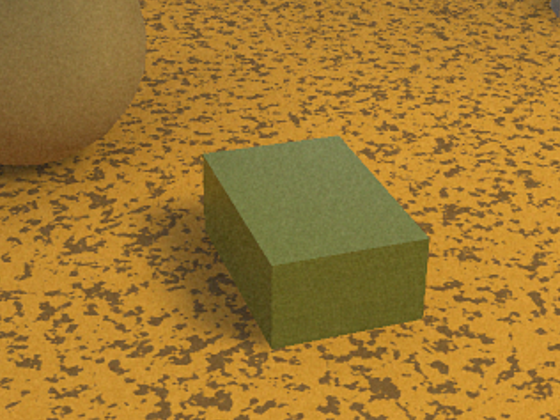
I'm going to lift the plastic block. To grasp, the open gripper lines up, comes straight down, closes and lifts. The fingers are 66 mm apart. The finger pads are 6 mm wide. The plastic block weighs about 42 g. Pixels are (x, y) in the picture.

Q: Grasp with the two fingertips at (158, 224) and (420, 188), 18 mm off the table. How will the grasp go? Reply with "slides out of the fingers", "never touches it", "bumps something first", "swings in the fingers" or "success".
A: success
